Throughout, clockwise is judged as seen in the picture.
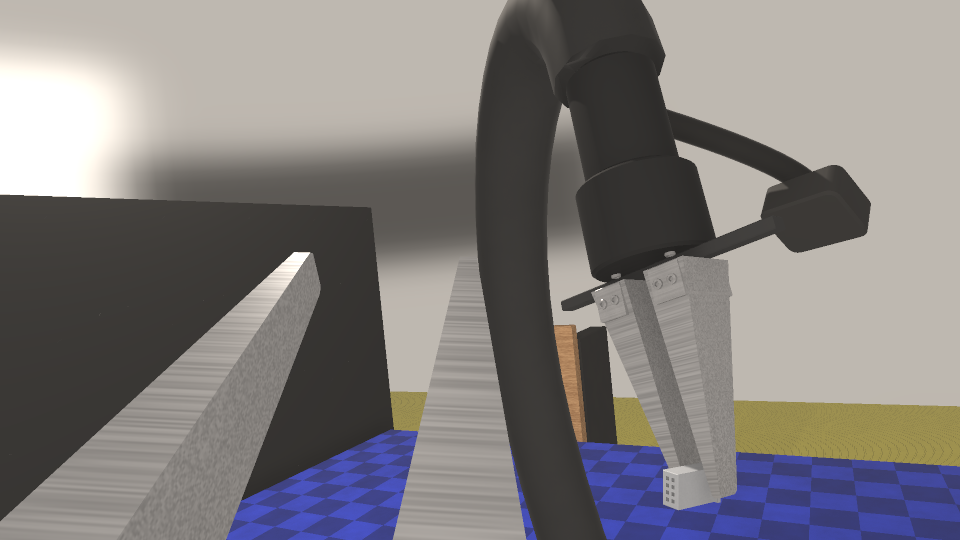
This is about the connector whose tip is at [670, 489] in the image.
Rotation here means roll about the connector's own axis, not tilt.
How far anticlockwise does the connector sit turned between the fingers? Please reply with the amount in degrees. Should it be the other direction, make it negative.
-17
